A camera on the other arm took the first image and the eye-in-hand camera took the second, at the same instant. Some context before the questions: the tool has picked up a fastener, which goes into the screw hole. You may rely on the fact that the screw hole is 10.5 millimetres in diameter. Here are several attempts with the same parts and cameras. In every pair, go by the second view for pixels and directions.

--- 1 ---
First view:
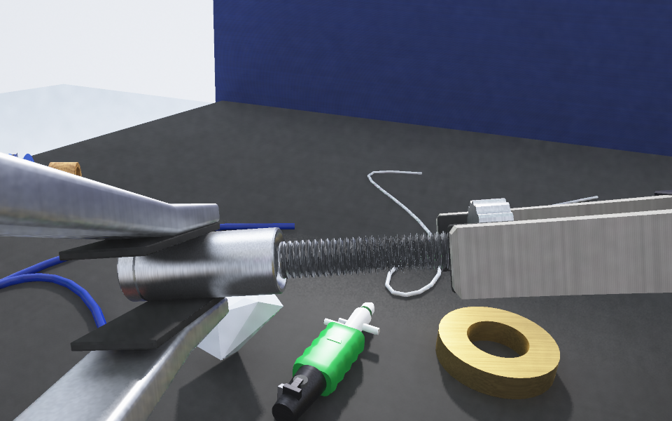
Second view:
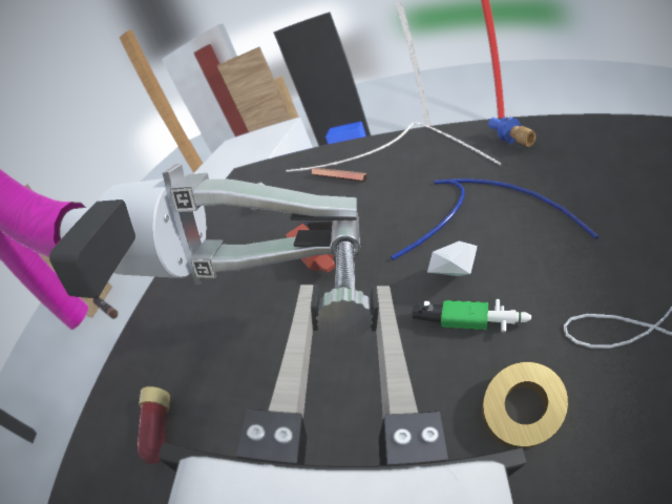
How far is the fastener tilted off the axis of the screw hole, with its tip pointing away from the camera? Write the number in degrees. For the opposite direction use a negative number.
0.0
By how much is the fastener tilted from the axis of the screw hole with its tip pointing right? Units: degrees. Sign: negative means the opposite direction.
0.0

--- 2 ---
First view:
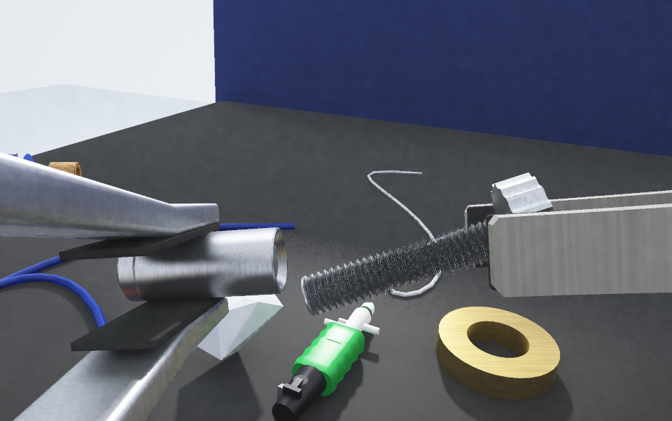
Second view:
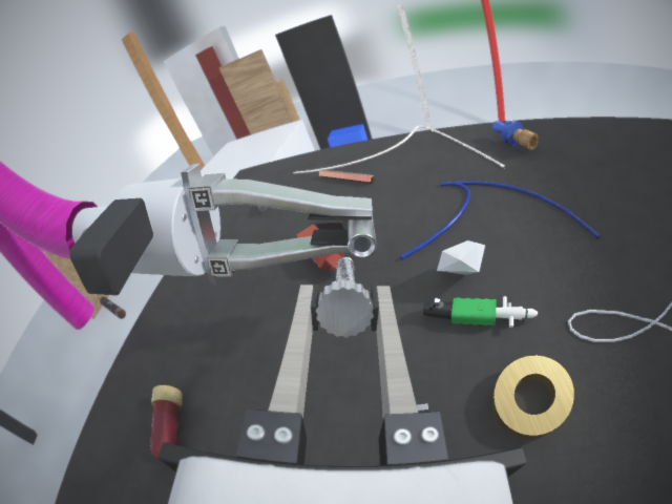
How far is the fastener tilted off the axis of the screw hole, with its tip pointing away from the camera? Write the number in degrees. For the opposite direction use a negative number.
14.0
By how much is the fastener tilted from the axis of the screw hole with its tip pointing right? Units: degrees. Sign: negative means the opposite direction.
-0.7

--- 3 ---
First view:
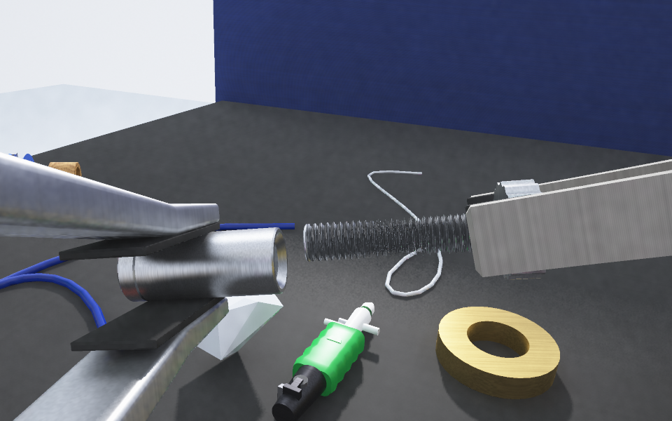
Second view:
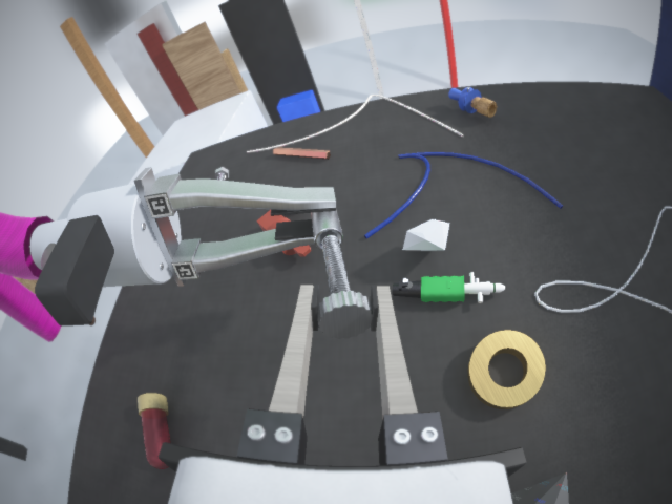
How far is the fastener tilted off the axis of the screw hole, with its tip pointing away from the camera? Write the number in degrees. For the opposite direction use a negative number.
0.0
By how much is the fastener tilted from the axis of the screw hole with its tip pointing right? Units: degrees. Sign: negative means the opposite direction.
0.0

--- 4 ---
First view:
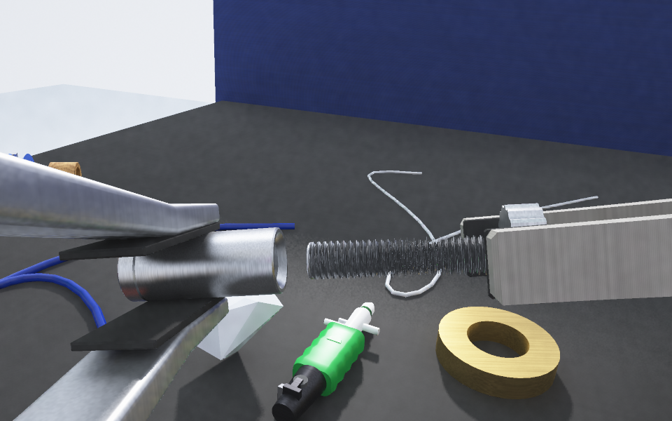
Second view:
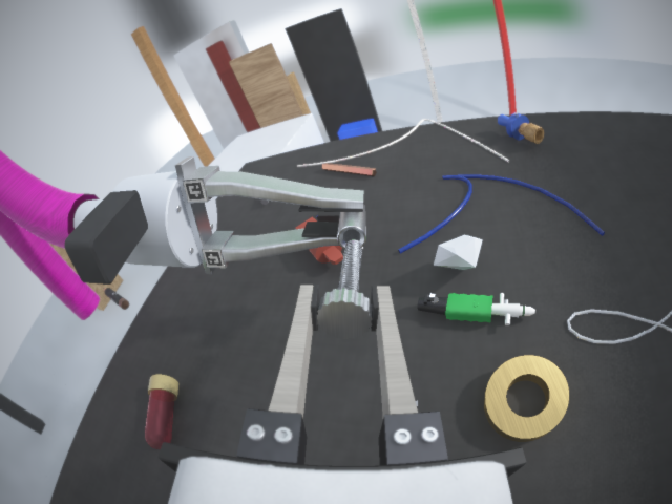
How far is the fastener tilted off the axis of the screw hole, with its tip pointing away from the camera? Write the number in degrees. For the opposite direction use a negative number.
-1.0
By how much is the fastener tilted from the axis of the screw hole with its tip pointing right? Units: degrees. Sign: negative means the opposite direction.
3.1

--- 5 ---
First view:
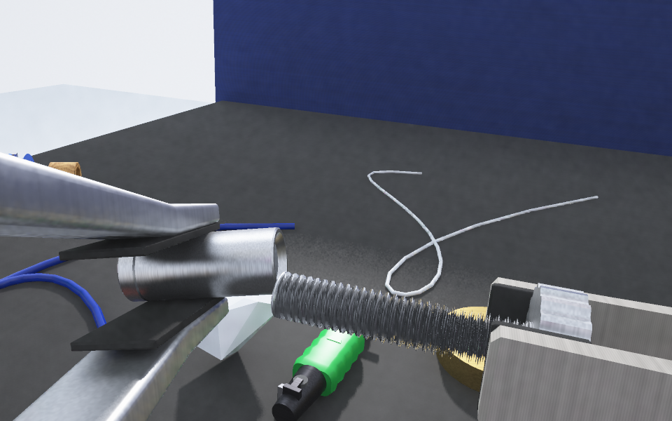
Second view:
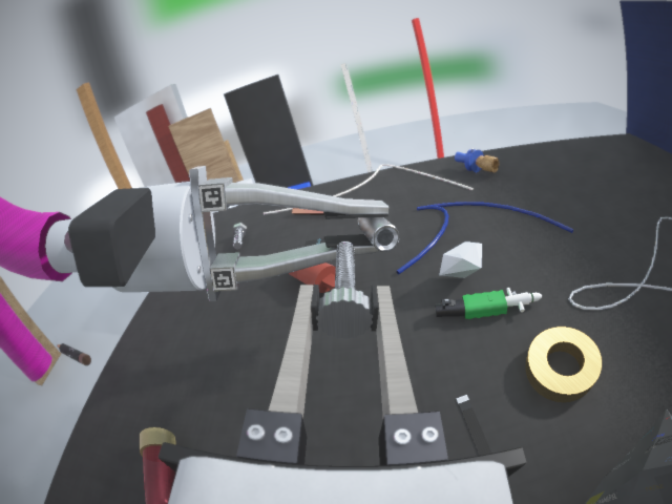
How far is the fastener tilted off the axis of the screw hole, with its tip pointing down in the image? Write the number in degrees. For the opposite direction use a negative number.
-12.1
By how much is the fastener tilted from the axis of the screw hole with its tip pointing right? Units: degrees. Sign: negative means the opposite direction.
10.7

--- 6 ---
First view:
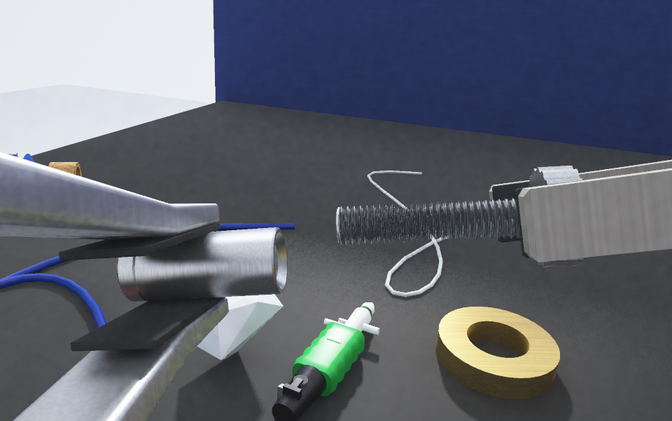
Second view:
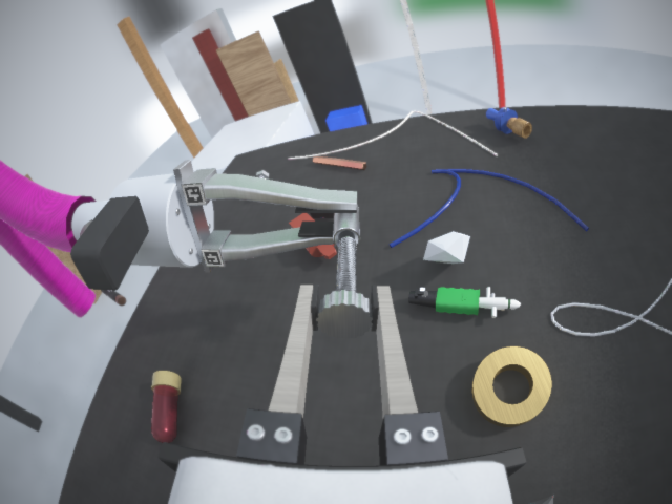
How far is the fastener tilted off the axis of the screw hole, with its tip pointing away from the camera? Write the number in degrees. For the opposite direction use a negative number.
-1.1
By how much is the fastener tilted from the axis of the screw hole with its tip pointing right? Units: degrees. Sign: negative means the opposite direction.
1.4
